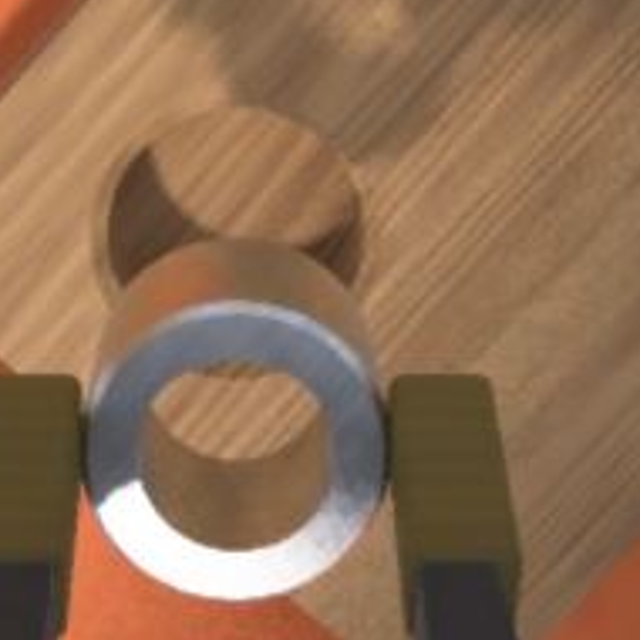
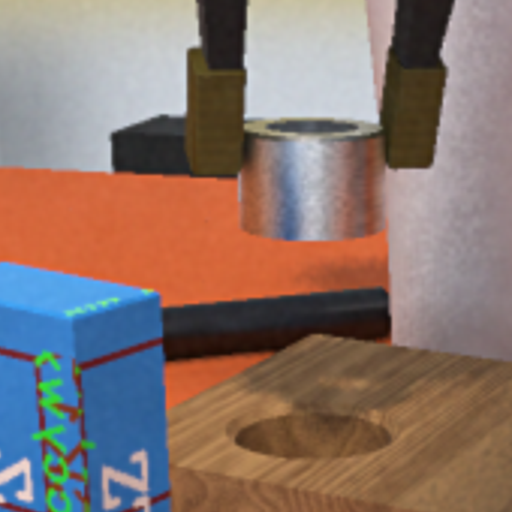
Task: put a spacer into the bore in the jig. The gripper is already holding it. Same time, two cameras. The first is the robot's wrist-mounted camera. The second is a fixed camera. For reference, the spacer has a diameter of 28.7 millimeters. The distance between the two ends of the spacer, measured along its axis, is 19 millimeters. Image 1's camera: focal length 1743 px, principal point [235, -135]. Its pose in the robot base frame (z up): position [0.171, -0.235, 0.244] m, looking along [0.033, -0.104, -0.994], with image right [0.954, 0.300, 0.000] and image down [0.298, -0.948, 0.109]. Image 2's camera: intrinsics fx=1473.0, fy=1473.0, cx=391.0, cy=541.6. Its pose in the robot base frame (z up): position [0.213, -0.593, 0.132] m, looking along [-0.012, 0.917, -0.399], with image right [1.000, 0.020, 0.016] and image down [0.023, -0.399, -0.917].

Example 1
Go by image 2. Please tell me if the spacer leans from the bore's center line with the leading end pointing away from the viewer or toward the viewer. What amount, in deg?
0°

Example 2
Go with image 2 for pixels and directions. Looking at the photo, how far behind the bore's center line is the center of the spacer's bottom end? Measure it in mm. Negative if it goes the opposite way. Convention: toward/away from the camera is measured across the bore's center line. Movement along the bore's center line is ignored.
-0.1
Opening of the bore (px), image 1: [236, 239]
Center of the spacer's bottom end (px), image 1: [235, 374]
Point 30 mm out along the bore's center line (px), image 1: [236, 328]
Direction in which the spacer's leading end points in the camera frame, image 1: [0.00, -0.11, 0.99]
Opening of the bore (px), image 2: [313, 429]
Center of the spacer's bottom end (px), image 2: [312, 226]
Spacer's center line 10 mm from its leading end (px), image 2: [312, 174]
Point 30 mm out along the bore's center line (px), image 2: [313, 287]
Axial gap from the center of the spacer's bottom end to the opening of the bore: 42.3 mm
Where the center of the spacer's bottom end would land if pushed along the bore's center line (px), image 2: [313, 429]
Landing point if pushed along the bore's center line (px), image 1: [235, 239]
